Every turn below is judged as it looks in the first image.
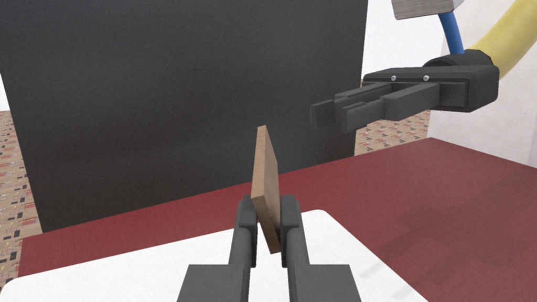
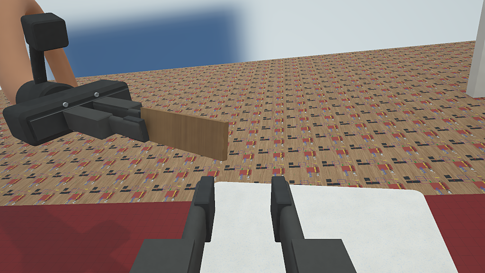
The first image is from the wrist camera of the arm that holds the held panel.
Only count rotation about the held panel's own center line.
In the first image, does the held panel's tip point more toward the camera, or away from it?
away

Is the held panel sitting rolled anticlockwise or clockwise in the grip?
anticlockwise

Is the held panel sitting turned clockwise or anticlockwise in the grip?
anticlockwise
